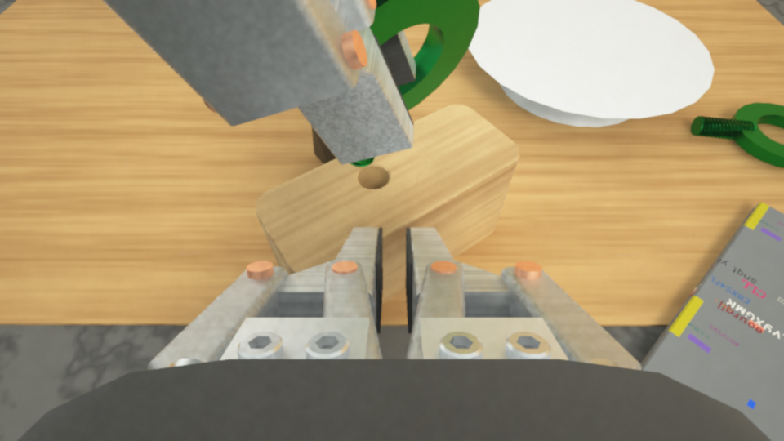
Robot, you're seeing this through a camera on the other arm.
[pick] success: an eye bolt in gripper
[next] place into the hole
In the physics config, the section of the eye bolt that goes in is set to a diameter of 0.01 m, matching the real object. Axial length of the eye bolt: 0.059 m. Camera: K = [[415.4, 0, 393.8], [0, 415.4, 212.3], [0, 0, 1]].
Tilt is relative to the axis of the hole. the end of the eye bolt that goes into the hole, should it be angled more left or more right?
right

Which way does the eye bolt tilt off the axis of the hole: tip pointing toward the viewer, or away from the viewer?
Away

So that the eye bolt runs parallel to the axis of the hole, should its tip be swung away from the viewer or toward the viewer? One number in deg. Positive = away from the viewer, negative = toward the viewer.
-11.6

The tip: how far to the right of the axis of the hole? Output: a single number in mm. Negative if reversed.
-4.1

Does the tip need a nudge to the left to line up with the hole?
No

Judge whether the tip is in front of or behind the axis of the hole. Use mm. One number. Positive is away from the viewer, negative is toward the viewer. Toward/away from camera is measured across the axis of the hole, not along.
0.8

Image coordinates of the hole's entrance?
(373,176)

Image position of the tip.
(358,154)

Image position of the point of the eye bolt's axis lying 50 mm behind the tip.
(409,14)

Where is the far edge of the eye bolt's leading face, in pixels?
(358,141)

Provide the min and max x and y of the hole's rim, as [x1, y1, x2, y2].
[357, 164, 389, 188]

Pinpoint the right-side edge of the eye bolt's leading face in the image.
(374,155)

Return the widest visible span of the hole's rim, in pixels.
32 px

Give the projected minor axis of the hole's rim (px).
24 px

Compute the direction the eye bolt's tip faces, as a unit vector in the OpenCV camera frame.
[-0.28, 0.44, 0.85]

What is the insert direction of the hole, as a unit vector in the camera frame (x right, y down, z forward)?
[0.00, 0.61, 0.79]

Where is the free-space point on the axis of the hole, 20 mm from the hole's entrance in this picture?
(370,128)

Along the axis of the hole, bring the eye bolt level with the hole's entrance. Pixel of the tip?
(360,175)

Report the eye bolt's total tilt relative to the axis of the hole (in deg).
18.7 deg
